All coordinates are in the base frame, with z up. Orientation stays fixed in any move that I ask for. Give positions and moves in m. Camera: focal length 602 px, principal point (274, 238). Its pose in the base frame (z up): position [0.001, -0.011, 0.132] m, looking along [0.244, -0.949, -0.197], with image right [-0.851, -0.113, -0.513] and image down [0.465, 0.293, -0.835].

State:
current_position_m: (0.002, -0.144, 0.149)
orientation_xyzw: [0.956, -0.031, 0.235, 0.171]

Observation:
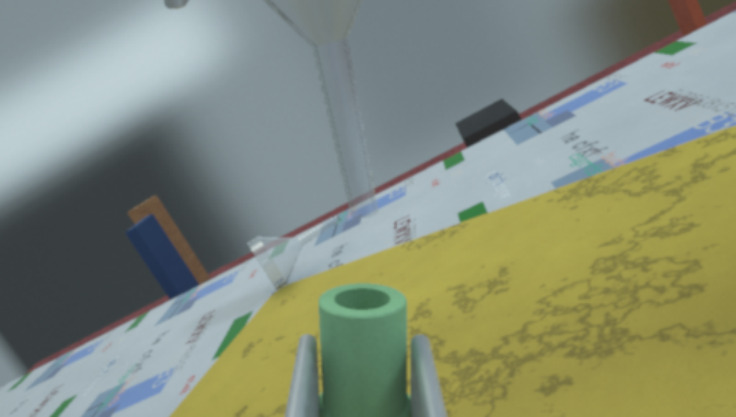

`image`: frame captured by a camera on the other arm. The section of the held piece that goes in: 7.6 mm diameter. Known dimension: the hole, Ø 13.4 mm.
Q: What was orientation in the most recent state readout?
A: [0.956, -0.031, 0.235, 0.171]
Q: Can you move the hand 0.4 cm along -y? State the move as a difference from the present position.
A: (0.000, -0.004, 0.000)
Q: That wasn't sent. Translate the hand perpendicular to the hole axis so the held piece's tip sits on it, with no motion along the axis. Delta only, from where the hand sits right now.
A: (0.001, -0.002, 0.000)
